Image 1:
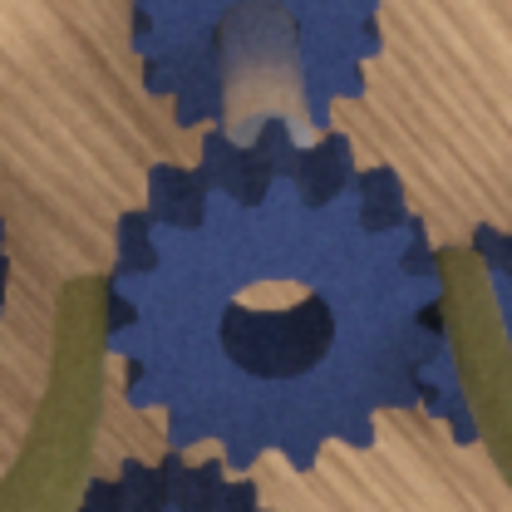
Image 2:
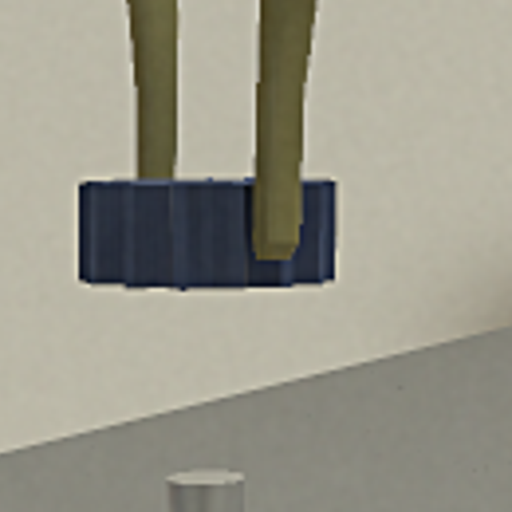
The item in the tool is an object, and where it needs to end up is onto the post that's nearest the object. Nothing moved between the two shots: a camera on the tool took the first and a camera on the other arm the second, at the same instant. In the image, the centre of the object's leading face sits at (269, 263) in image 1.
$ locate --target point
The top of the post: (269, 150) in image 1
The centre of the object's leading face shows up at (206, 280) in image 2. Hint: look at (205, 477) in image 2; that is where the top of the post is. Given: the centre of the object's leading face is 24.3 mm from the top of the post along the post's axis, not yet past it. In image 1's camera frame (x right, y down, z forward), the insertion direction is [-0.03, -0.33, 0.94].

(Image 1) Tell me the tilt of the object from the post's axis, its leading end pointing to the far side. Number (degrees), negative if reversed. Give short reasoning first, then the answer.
If it were straight, the object would be seen about 32° from end-on
It's seen about 30° from end-on
Its rear end leans 32 - 30 = 2° to the near side, so its leading end points to the far side
Answer: 2
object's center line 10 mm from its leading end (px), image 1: (275, 319)
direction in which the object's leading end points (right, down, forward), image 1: [-0.03, -0.31, 0.95]
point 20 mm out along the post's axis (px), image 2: (203, 316)
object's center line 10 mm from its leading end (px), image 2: (207, 196)
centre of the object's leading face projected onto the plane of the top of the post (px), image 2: (208, 475)
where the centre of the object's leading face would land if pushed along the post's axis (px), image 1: (258, 143)
